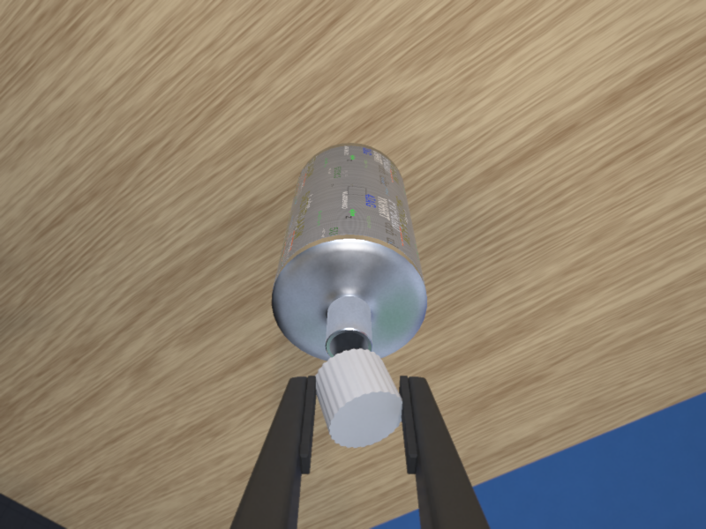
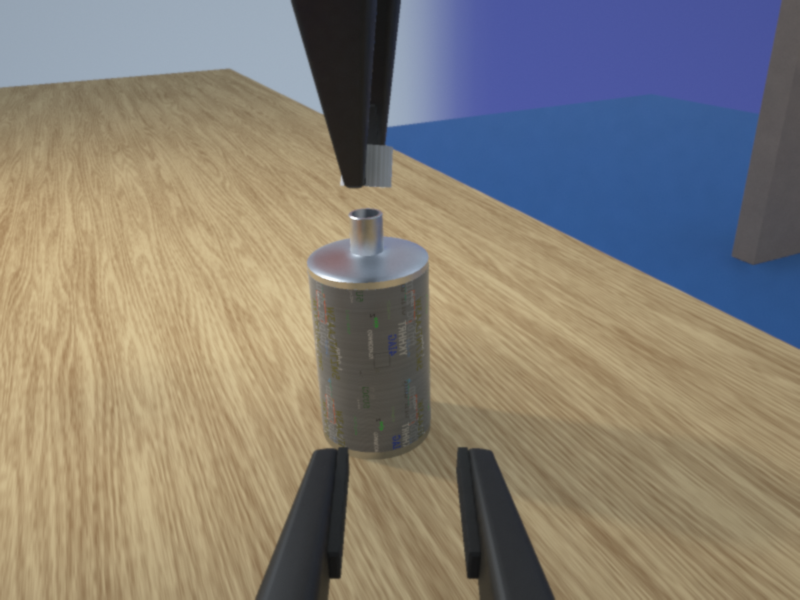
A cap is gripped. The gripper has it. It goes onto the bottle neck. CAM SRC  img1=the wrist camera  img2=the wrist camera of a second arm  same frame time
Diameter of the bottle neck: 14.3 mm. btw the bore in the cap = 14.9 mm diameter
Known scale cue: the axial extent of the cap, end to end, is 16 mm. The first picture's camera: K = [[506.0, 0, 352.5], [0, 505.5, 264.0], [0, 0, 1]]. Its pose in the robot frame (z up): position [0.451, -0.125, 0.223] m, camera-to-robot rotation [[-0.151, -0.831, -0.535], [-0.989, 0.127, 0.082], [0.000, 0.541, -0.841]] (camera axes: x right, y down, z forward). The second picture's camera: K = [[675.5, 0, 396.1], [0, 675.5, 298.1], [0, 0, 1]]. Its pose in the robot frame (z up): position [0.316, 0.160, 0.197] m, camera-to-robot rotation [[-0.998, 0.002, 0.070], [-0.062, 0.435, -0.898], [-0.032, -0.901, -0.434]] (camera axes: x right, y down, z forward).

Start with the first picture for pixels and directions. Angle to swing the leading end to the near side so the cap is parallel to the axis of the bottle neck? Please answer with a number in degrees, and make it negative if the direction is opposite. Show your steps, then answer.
Leading end at [349, 376]
10 mm back along its center line: [360, 402]
If it were straight, that would be at [349, 403]
The difference has a component of 0.2 px to the far side
At about 2.58 px/mm, that's 0.2 / 2.58 = 0.1 mm
Its rear end leans asin(0.1 / 10) = 1° that way, so its leading end points to the near side
So: -1

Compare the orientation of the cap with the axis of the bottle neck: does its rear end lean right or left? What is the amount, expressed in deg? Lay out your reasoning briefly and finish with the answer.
Leading end at [349, 376]
10 mm back along its center line: [360, 402]
If it were straight, that would be at [349, 403]
The difference has a component of 11.1 px right
At about 3.73 px/mm, that's 11.1 / 3.73 = 3.0 mm
Its rear end leans asin(3.0 / 10) = 17° that way, so its leading end points left
So: right, 17°

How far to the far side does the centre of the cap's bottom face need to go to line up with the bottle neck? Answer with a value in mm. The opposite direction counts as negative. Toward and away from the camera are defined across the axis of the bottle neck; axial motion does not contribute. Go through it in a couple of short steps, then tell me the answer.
The first picture: leading end at [349, 376], bottle neck at [348, 347]
The second picture: leading end at [366, 186], bottle neck at [365, 213]
Let g be the gap along the axis, d the offset away from the first picture's camera, and s the offset to the right in the first picture
s ≈ 0.2 mm
In the first picture it looks 8.3 mm out along the axis: 0.67 g + 0.74 d = 8.3
In the second picture it looks 10.9 mm out along the axis: 0.95 g - 0.09 d + 0.3 s = 10.9
Solving: g = 11.5 mm, d = 0.8 mm
So: -0.8

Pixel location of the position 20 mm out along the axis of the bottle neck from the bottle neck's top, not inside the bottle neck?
[348, 397]

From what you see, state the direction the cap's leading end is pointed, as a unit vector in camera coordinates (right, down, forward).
[-0.30, -0.53, 0.80]

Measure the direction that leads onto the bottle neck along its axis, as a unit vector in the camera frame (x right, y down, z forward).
[0.00, -0.54, 0.84]

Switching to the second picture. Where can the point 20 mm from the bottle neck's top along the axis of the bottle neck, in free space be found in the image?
[362, 166]

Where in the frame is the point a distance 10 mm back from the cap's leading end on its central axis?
[366, 161]

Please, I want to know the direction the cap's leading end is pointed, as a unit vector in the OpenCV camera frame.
[-0.04, 0.99, 0.15]

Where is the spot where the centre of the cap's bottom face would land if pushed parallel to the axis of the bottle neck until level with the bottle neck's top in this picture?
[367, 213]

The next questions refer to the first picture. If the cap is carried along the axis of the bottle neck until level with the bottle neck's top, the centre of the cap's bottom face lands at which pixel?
[349, 349]
